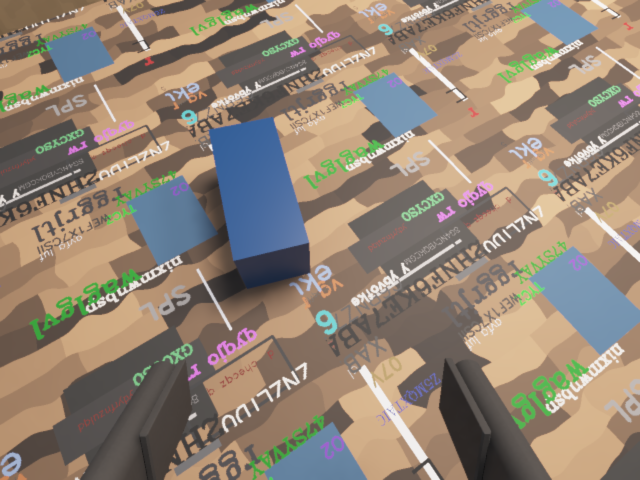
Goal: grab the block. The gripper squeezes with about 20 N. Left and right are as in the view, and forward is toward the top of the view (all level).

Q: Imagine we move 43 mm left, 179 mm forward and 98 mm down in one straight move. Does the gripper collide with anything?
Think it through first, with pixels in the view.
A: Path of the gripper's tip: (315, 383) to (261, 149)
Height above the table: 117 mm to 19 mm
Nothing is in the way.
Answer: No.
